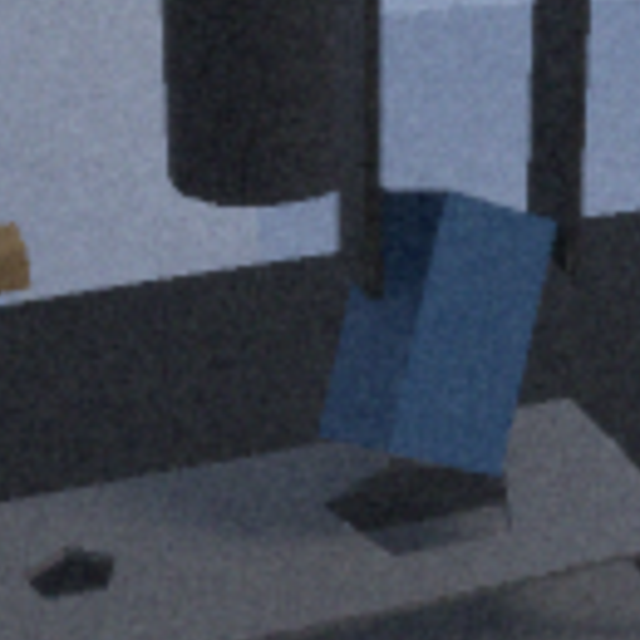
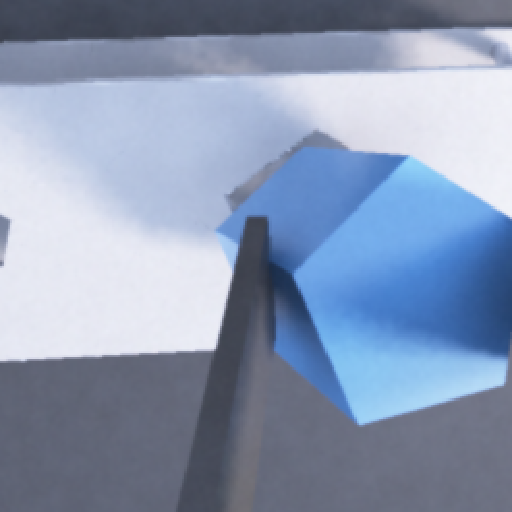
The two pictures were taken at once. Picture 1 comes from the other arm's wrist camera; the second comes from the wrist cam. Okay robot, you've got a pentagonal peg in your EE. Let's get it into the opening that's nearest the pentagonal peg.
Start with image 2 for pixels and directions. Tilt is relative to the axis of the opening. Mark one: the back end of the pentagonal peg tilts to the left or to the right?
right
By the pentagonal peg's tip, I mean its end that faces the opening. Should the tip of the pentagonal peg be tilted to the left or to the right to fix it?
The tip should be tilted to the right.
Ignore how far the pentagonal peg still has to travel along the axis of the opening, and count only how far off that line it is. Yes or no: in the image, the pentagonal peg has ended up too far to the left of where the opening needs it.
Yes
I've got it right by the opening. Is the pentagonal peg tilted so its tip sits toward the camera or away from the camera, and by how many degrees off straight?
Tip away from the camera, 25.6°
